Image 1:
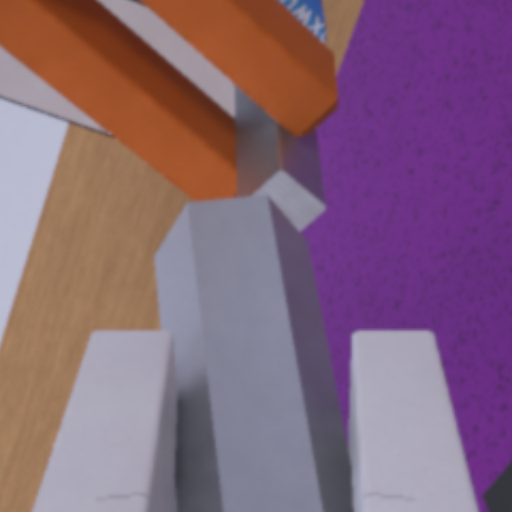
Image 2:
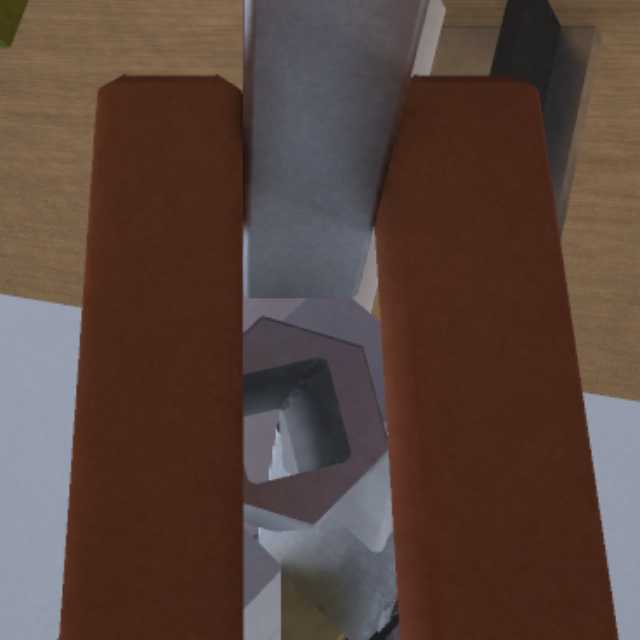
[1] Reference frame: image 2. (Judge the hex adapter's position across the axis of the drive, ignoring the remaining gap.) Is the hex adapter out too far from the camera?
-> No

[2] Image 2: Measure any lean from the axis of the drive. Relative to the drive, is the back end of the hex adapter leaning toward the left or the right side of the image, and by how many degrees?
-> Toward the left side, 4 degrees

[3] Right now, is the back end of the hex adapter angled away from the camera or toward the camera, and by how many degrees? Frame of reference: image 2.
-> Away from the camera, 9 degrees
